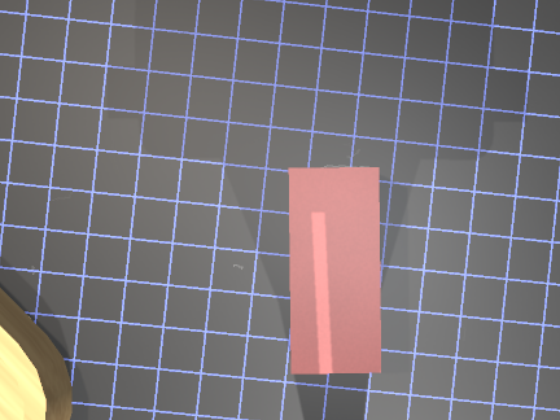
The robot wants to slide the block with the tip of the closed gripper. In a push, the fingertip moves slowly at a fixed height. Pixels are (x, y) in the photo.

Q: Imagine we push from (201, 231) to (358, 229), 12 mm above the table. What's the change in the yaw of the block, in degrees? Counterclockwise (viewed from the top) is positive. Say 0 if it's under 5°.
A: -43
